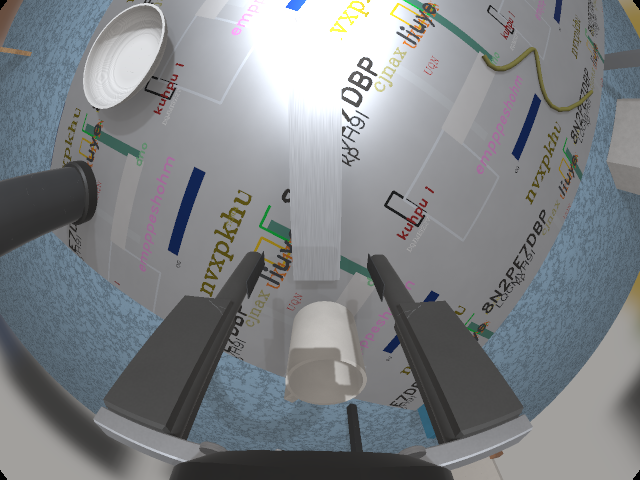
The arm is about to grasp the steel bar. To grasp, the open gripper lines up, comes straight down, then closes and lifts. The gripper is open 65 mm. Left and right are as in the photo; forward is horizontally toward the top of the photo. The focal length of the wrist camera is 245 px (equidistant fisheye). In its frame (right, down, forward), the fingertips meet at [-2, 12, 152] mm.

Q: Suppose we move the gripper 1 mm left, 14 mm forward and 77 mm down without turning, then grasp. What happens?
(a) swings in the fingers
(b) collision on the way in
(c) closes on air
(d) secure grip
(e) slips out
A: a
